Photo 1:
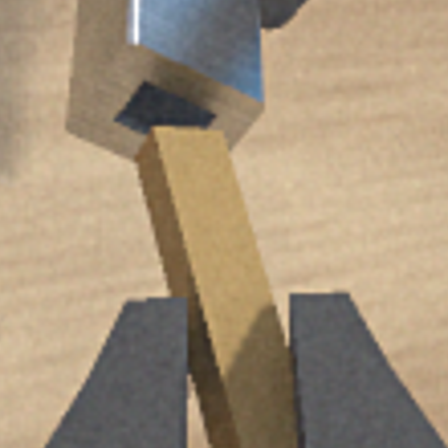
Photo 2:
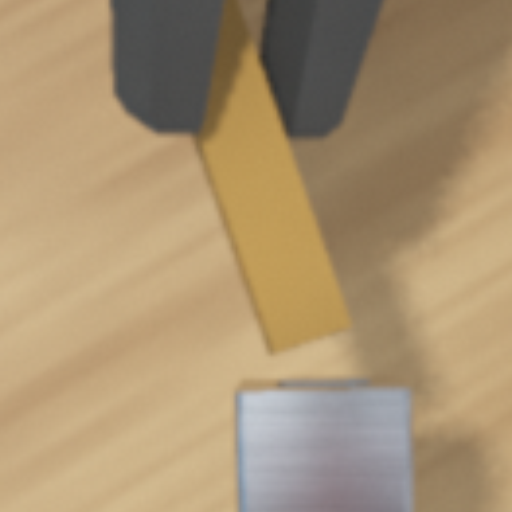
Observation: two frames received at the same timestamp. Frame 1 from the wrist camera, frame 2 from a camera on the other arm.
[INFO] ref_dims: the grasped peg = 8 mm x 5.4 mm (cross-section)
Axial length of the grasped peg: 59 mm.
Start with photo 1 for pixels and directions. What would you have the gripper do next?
Tilt the grasped peg's back end 14° left and 13° towards the camera, pivoting on its tip. Roll it 10° clockwise, as seen from its back end. Shift the grasped peg 1 mm left. Then guide it straight in.
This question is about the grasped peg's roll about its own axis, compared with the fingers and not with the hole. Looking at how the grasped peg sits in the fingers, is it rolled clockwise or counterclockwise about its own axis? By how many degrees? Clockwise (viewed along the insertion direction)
25° clockwise
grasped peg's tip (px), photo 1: [178, 144]
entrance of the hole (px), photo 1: [165, 118]
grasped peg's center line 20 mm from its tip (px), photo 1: [224, 307]
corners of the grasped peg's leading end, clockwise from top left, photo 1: [153, 125], [222, 130], [202, 161], [133, 157]
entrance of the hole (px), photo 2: [323, 383]
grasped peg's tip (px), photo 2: [310, 341]
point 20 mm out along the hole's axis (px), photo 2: [318, 179]
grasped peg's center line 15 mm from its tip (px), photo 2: [259, 196]
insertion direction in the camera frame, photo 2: [0.02, 0.99, 0.10]
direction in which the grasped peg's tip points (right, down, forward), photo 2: [0.33, 0.94, 0.03]
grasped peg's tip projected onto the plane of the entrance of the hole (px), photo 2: [311, 384]
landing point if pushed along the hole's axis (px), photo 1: [178, 118]
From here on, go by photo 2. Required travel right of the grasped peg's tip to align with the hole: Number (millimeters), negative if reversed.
+1
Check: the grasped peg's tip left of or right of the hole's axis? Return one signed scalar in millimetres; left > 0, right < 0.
+1
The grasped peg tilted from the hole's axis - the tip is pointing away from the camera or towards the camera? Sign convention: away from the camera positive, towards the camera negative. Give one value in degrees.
-4
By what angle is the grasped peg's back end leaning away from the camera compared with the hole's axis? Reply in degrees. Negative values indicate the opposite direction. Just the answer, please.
+4
